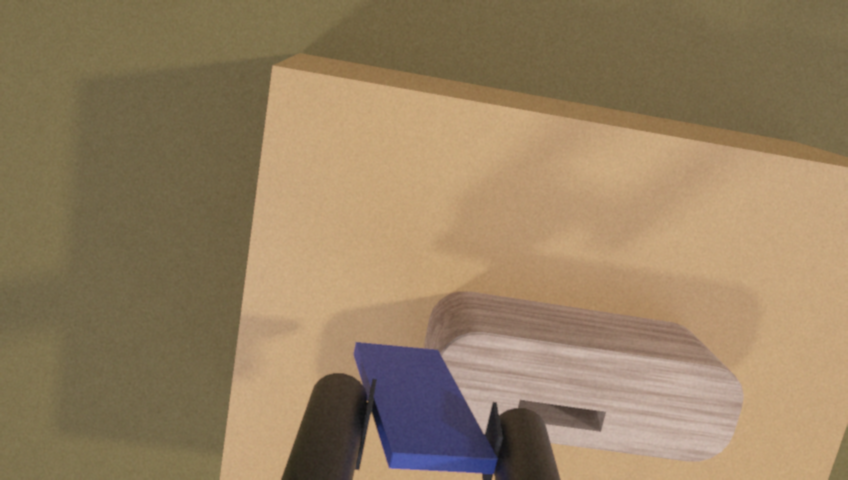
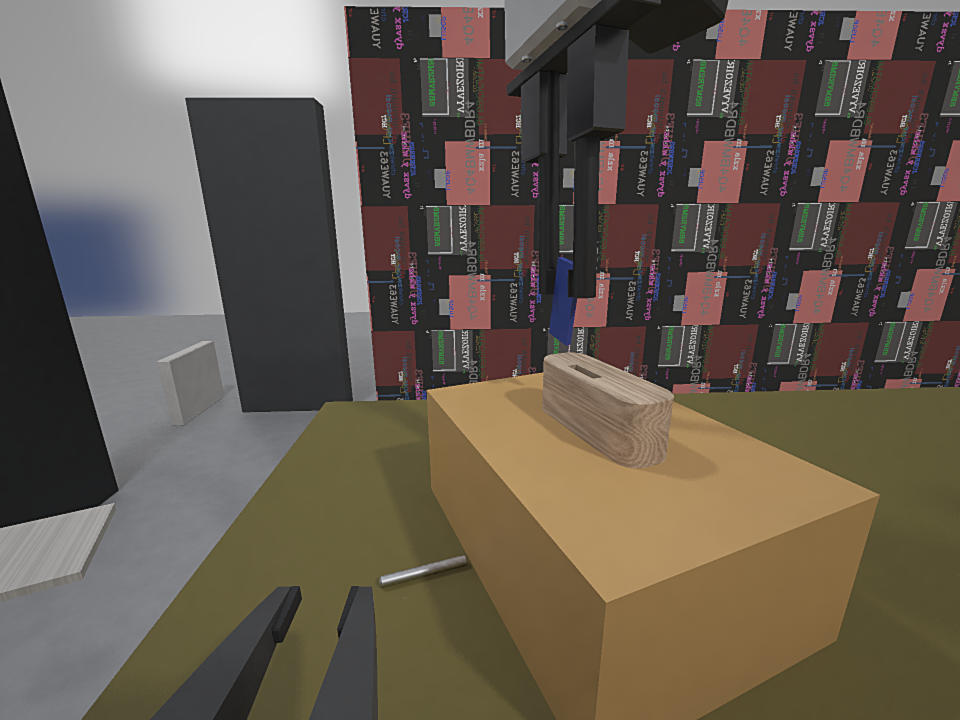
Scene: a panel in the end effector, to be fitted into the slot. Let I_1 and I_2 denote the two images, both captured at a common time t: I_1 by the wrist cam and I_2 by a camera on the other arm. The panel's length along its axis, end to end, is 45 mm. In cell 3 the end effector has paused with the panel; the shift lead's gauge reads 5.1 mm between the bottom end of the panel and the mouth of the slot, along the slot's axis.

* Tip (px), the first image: [396, 351]
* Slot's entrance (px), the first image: [560, 415]
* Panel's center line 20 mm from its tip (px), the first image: [414, 394]
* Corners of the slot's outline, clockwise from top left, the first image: [519, 399], [606, 411], [601, 431], [514, 420]
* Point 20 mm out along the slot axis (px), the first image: [581, 460]
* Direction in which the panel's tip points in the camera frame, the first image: [-0.22, -0.30, 0.93]
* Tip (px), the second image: [559, 338]
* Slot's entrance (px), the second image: [584, 371]
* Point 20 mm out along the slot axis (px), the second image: [586, 331]
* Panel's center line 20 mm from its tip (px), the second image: [563, 306]
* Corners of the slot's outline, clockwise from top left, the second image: [567, 365], [576, 364], [602, 377], [593, 378]
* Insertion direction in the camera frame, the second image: [0.01, 0.96, 0.29]
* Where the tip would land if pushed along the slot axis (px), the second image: [558, 347]
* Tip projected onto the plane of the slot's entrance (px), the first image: [395, 342]
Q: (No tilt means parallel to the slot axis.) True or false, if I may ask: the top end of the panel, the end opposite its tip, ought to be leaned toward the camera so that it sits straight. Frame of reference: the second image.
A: False
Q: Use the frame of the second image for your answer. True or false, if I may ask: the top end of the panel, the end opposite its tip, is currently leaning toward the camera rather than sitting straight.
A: True
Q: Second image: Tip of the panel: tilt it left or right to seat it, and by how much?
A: Right by 5°
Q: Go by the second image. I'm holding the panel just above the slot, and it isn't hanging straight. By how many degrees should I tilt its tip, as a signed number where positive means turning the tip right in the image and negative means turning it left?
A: 5°
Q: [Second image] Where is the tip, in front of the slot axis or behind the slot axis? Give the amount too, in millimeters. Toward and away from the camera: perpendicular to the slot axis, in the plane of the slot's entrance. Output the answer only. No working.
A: 42.1 mm behind
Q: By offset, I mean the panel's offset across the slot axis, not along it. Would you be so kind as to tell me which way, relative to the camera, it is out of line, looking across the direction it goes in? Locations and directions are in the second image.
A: Away from the camera
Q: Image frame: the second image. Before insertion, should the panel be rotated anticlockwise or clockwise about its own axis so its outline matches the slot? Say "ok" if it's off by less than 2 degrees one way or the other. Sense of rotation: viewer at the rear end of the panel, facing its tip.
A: ok
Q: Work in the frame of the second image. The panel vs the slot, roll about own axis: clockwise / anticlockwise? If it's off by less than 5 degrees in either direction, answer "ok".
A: ok
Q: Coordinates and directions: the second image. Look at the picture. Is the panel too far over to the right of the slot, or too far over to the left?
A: left
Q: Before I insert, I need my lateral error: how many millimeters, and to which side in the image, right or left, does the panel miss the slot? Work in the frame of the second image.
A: 13.8 mm, left
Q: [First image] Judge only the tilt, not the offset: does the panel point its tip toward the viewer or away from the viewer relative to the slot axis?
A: Toward
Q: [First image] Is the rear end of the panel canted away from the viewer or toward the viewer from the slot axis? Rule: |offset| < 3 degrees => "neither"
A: Away
